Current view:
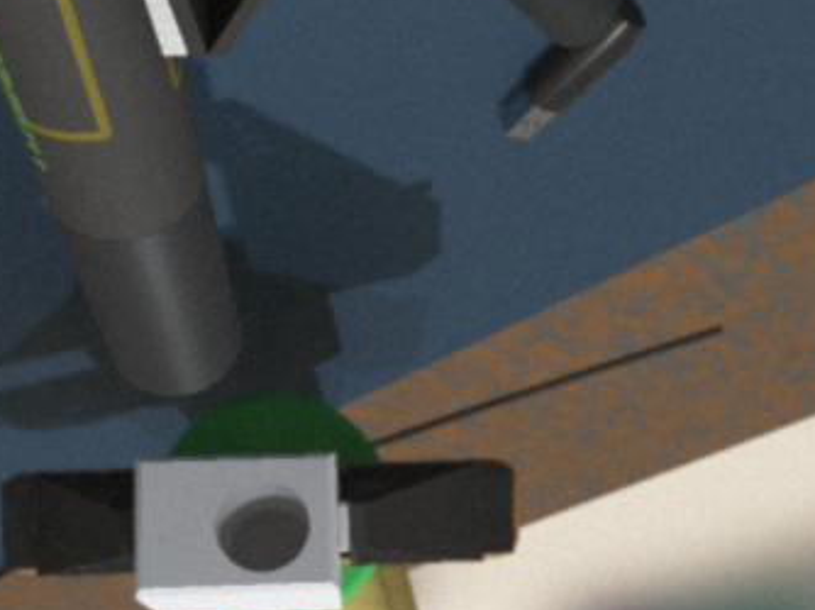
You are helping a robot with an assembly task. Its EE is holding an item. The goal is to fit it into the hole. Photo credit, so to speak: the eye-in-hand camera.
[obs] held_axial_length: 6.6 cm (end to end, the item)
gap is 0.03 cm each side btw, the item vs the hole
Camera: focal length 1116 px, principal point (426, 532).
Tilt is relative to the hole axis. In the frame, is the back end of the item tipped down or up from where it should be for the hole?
up
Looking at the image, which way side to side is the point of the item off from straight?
Right
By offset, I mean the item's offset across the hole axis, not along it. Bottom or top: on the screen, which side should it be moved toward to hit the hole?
bottom
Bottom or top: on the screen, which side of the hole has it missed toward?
top
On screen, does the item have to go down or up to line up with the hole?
Down
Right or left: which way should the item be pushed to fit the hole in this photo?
It should be pushed to the right.
